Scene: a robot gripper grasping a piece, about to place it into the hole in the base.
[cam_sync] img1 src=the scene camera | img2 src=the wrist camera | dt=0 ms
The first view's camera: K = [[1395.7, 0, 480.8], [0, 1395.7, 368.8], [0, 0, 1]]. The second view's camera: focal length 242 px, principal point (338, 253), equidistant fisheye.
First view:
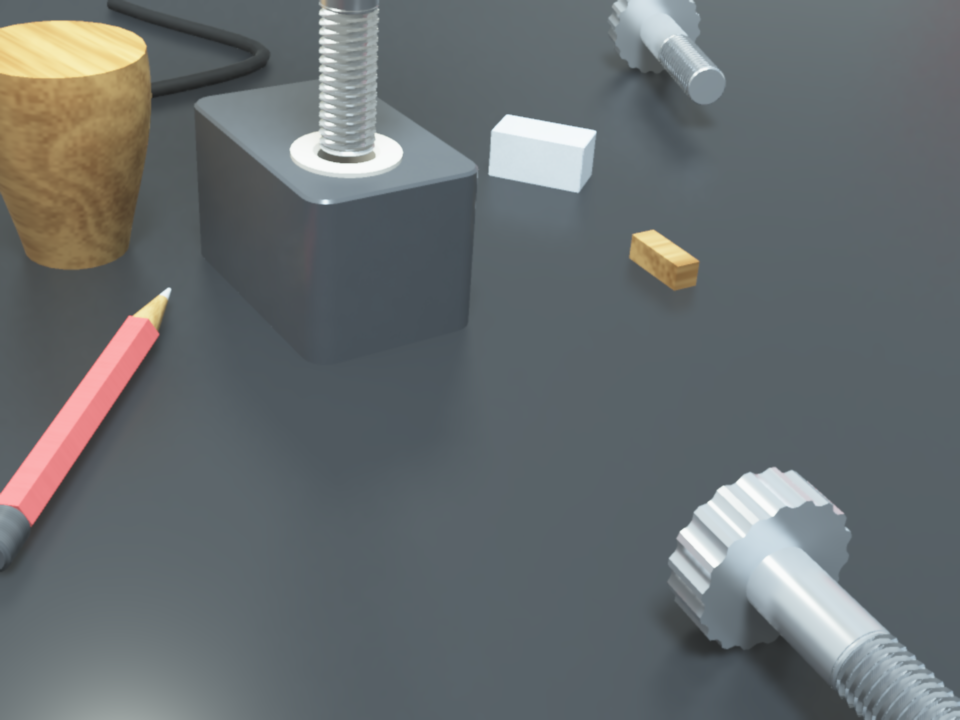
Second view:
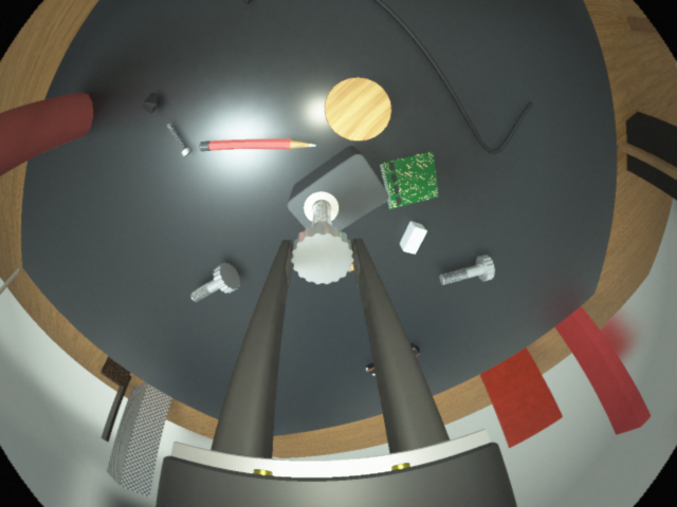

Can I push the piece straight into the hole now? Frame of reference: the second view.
Yes. It's lined up and straight, so guide it straight in.
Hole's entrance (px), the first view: (346, 150)
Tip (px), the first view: (347, 146)
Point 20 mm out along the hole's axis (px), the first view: (347, 81)
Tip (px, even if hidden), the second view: (321, 209)
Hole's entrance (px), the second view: (321, 208)
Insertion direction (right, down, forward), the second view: [-0.07, -0.55, 0.83]
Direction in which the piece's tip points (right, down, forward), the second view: [-0.07, -0.55, 0.83]
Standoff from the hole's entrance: 1.2 mm
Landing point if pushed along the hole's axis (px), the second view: (321, 208)
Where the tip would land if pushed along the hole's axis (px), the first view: (347, 150)
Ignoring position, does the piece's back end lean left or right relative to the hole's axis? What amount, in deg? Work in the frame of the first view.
0 degrees
